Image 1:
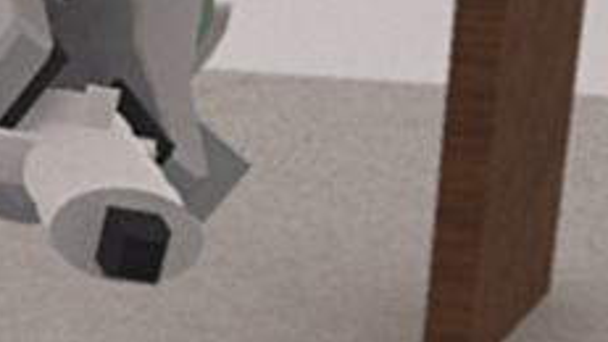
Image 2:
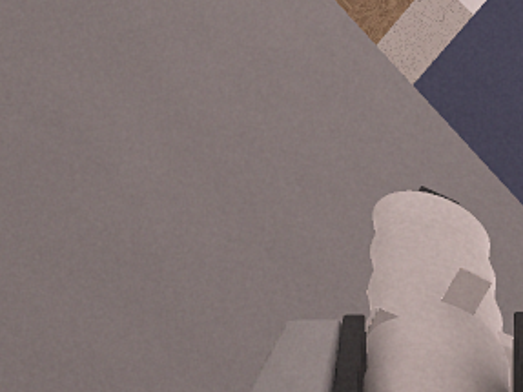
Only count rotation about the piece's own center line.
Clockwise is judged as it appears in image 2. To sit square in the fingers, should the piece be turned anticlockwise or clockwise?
anticlockwise
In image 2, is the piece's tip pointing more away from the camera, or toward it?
away
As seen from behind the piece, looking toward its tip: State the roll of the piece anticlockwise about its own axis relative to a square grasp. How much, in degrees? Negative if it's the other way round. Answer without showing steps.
-28
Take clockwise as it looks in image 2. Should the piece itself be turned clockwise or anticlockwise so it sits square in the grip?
anticlockwise
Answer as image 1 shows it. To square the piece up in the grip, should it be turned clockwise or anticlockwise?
clockwise
